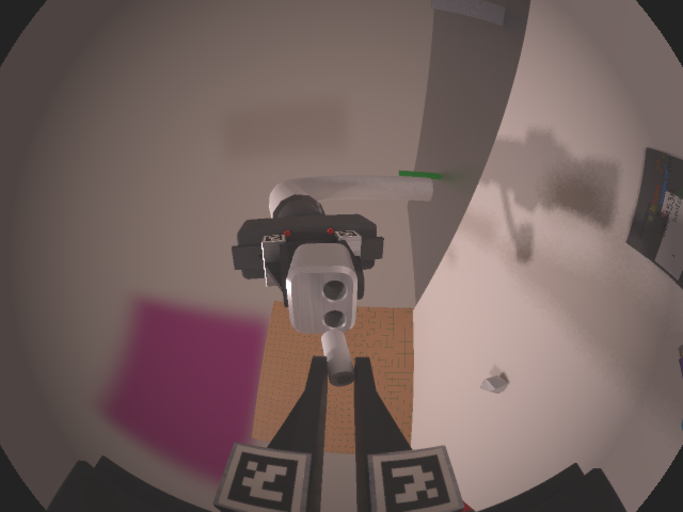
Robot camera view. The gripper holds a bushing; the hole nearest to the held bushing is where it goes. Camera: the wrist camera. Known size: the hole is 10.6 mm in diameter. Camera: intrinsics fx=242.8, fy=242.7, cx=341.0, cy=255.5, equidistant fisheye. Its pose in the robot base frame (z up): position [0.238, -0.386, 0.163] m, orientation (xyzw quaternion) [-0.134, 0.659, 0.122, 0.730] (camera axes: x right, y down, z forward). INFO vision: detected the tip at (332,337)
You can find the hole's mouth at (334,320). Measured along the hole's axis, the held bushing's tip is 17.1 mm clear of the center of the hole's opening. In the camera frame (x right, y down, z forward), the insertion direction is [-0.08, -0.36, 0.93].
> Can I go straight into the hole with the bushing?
No. Swing the bushing's back end 6.5 deg left and 6.7 deg closer to the camera, pivoting on its tip. Shift the bushing 1.5 mm right and 2.9 mm farther from the camera. Then push it straight in.
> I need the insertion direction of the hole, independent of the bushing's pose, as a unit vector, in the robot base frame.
[0.98, 0.00, 0.18]
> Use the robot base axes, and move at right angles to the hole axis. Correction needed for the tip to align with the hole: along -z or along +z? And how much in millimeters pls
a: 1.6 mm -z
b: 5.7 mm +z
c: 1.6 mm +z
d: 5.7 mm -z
a
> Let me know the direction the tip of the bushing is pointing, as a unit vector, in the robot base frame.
[0.95, -0.11, 0.29]
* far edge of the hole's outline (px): (335,328)
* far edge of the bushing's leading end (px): (333,345)
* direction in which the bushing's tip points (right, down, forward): [-0.19, -0.45, 0.87]
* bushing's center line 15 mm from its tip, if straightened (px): (334,362)
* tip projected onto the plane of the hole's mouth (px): (331,315)
